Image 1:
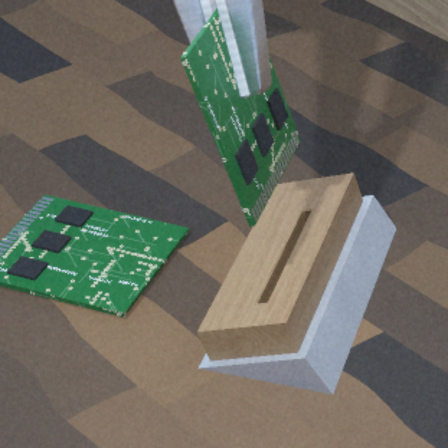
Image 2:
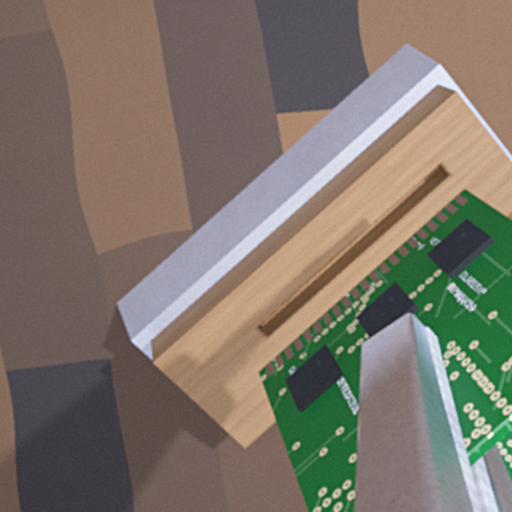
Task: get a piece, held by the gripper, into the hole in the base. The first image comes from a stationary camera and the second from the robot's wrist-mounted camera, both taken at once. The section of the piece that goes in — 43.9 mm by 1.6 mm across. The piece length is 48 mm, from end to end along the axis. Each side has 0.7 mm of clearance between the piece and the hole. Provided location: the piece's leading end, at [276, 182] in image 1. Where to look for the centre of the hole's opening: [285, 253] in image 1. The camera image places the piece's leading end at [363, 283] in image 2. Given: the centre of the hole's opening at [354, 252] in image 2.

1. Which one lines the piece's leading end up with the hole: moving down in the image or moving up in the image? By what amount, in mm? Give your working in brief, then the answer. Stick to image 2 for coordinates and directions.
Leading end at [363, 283], hole at [354, 252]
Gap along the axis ≈ 21.6 mm
Pushed straight in, it lands at [331, 242]
Its miss has a component of 11.5 px up in the image
Scale that way ≈ 5.18 px/mm
Offset = 11.5 / 5.18 = 2.2 mm
Answer: 2.2 mm down

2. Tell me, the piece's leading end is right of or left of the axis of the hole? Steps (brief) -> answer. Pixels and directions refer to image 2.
Leading end at [363, 283], hole at [354, 252]
Gap along the axis ≈ 21.6 mm
Pushed straight in, it lands at [331, 242]
Its miss has a component of 22.6 px left
Scale that way ≈ 5.29 px/mm
Offset = 22.6 / 5.29 = 4.3 mm
Answer: Left

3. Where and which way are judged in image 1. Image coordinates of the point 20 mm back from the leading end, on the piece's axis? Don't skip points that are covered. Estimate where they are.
[250, 116]

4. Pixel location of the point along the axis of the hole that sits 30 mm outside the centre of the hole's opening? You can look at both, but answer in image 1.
[249, 160]

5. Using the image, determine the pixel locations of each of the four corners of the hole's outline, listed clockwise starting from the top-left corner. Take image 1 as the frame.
[301, 210], [311, 209], [266, 301], [256, 302]

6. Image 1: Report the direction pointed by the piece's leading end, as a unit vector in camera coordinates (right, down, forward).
[0.31, 0.78, 0.54]

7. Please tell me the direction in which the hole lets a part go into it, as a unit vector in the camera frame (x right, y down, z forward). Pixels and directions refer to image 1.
[0.30, 0.78, 0.55]

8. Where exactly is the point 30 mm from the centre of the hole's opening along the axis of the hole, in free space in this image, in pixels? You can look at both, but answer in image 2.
[405, 314]

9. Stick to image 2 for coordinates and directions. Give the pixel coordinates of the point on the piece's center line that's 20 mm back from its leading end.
[404, 335]

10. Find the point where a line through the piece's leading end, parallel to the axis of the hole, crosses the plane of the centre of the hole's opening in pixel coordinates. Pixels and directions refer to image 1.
[301, 248]
